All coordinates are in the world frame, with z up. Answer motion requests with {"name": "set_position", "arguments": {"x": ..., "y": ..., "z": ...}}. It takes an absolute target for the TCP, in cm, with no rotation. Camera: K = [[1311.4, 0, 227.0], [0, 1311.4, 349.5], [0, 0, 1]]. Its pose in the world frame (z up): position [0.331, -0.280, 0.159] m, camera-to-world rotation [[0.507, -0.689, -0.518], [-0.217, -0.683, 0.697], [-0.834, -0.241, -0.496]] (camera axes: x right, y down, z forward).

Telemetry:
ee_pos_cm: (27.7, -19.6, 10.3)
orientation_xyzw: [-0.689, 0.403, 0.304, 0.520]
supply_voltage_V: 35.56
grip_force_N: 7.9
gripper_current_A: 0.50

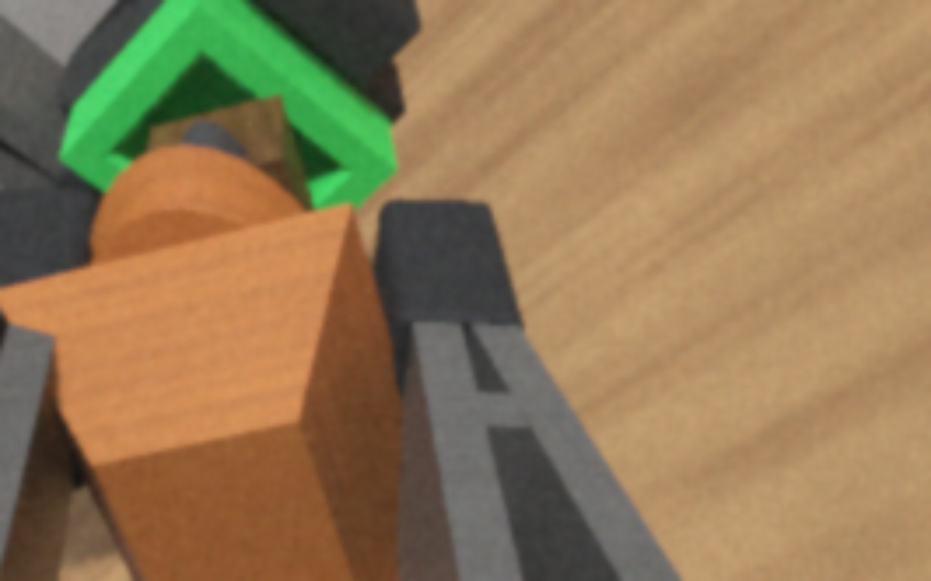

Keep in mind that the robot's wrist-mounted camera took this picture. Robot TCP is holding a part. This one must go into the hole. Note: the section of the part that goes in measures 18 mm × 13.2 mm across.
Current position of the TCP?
(27.7, -19.6, 10.3)
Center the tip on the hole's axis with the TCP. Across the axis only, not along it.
{"name": "set_position", "arguments": {"x": 27.7, "y": -19.6, "z": 10.5}}
